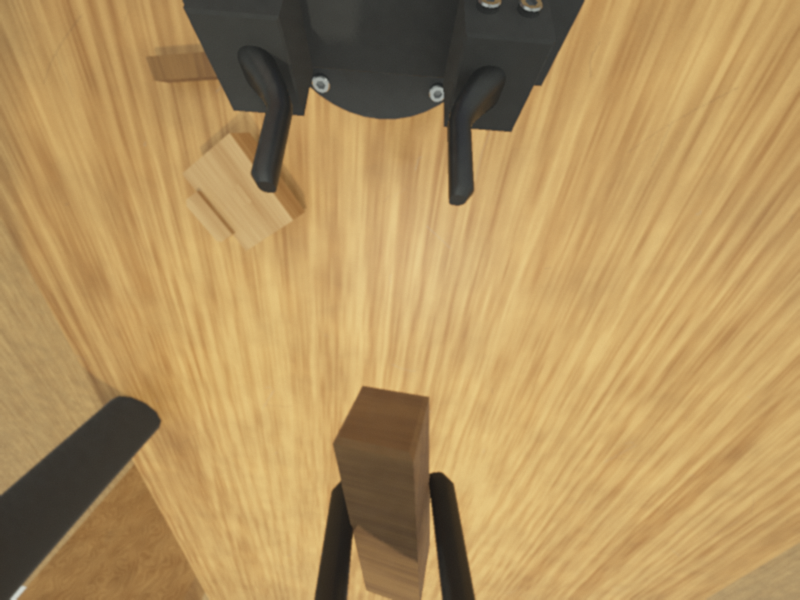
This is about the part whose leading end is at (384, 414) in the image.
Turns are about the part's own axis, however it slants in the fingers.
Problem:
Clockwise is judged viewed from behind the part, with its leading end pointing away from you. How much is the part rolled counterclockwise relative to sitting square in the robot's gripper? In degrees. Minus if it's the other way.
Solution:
17
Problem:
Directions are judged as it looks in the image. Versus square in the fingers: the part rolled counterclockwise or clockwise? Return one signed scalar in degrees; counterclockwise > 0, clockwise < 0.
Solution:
-17
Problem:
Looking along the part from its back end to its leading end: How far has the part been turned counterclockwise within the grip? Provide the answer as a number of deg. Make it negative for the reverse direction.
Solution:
17
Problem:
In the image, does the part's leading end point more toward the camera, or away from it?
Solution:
toward
